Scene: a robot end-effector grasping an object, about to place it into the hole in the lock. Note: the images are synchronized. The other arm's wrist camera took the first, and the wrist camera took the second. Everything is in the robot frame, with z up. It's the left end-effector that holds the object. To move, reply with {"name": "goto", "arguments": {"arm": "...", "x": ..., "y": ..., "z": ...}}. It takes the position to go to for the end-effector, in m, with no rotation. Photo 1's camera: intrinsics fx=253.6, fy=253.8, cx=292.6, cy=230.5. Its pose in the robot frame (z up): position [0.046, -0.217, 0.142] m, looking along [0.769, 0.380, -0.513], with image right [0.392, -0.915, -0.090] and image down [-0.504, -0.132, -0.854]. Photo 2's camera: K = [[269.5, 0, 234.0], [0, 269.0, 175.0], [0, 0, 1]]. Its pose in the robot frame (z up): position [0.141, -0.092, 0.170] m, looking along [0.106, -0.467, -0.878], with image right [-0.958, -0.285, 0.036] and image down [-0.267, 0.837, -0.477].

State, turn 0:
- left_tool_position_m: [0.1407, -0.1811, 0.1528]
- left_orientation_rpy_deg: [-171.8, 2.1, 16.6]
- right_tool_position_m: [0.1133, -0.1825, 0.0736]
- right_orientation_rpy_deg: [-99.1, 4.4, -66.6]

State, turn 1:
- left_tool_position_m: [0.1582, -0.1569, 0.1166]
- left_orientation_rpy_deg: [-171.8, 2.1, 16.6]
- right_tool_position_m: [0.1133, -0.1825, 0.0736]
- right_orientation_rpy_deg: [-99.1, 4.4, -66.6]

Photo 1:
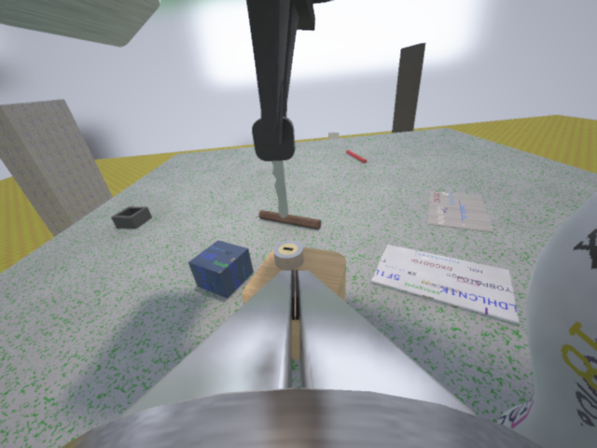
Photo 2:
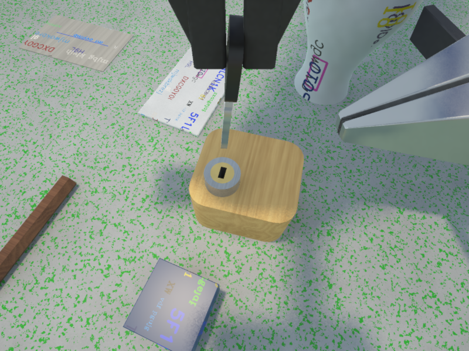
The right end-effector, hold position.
{"name": "goto", "arguments": {"arm": "right", "x": 0.1133, "y": -0.1825, "z": 0.0736}}

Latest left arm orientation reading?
[-171.8, 2.1, 16.6]

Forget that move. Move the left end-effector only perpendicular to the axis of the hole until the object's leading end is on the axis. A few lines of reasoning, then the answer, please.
Now at [0.1582, -0.1569, 0.1166]
Move by [0.0008, 0.0000, 0.0000]
x: 0.1582 + 0.0008 = 0.1590
y: -0.1569 + 0.0000 = -0.1569
z: 0.1166 + 0.0000 = 0.1166
Answer: {"name": "goto", "arguments": {"arm": "left", "x": 0.1590, "y": -0.1569, "z": 0.1166}}
